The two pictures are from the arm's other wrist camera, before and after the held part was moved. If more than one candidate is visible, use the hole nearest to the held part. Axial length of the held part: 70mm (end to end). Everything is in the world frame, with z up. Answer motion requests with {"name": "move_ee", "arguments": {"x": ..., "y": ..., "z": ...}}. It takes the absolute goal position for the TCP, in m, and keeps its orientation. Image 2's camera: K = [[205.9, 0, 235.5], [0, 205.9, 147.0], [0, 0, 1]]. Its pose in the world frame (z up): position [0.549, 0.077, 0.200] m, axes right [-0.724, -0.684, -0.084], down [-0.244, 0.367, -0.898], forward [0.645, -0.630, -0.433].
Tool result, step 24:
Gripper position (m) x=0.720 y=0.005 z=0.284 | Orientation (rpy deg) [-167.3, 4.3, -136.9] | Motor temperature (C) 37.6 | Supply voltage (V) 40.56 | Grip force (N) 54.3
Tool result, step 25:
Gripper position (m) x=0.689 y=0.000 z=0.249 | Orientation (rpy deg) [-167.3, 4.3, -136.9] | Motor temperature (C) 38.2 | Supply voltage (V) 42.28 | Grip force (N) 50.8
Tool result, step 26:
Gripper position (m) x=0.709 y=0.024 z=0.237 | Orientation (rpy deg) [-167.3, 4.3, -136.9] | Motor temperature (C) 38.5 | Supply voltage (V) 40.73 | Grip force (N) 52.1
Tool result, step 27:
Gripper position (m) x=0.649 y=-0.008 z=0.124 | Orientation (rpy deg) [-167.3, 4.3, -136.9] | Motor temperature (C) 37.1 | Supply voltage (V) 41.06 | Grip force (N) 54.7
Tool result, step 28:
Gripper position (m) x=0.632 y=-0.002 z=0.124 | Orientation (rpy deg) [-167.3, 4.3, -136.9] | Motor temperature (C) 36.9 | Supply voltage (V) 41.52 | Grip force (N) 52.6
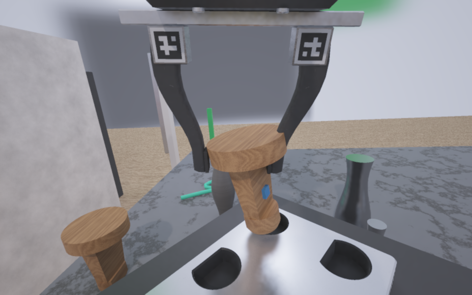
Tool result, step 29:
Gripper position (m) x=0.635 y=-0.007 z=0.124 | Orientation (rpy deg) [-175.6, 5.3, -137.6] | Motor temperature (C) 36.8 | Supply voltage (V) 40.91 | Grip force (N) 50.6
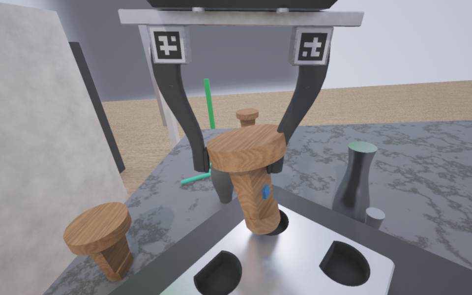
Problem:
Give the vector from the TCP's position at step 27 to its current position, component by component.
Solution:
x=-0.014 y=0.001 z=0.000

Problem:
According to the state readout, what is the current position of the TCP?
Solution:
x=0.635 y=-0.007 z=0.124

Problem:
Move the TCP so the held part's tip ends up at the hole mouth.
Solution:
{"name": "move_ee", "arguments": {"x": 0.635, "y": -0.015, "z": 0.120}}
